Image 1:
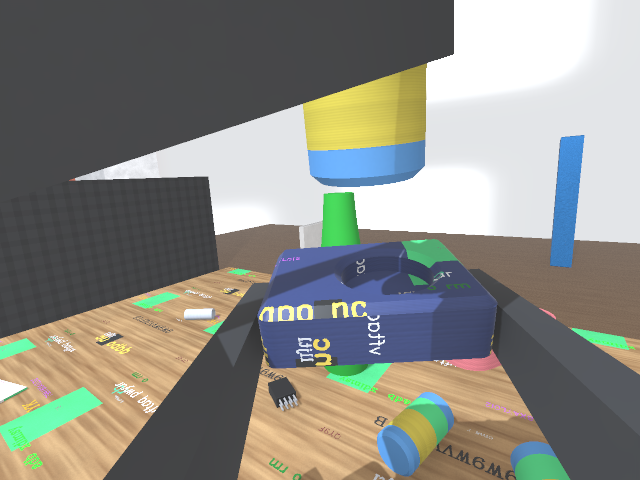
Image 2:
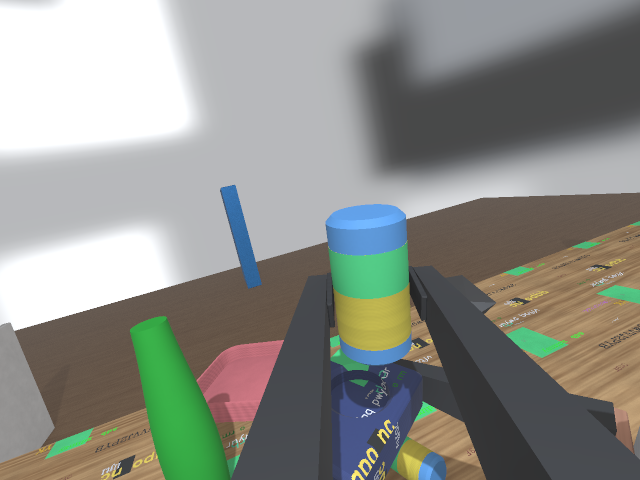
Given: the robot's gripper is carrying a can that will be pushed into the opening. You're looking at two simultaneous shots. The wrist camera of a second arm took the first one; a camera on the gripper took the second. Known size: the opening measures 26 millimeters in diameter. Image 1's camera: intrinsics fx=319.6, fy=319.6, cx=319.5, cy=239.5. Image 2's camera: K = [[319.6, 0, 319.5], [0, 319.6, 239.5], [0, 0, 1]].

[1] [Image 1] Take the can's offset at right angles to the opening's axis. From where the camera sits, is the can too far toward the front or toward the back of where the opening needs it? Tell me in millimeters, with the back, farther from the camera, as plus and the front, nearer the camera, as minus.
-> -14.2 mm
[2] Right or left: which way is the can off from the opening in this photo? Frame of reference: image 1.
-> It's off to the left.
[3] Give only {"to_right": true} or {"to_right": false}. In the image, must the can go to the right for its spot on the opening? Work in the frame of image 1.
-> {"to_right": true}
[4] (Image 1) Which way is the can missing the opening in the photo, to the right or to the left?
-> It's missing it to the left.
